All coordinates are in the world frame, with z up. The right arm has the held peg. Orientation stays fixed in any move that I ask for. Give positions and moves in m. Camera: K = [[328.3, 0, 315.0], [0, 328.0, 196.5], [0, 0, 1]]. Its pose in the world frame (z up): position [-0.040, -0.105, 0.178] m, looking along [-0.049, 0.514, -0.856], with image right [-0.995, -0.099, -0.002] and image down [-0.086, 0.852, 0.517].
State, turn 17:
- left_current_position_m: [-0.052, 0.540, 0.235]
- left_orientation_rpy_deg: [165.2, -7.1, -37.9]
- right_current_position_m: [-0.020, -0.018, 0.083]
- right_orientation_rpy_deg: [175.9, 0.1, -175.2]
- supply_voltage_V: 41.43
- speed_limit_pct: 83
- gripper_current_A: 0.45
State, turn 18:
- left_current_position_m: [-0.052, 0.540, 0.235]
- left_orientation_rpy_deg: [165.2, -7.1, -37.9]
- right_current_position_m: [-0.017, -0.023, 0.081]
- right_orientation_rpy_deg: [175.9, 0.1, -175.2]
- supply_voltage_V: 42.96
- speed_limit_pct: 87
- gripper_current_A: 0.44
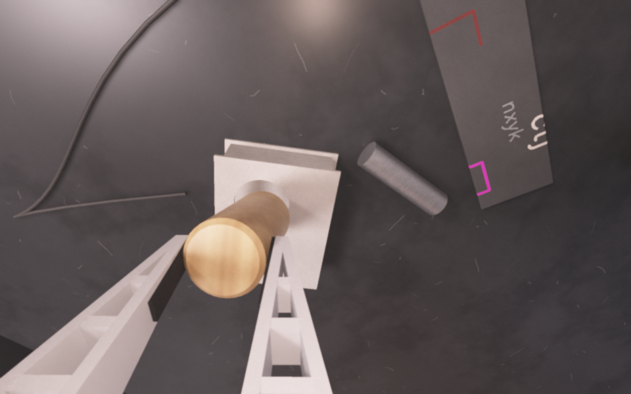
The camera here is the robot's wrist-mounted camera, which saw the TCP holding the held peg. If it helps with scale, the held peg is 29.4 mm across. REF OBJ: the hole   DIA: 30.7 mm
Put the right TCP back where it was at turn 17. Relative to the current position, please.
[-0.003, 0.005, 0.002]
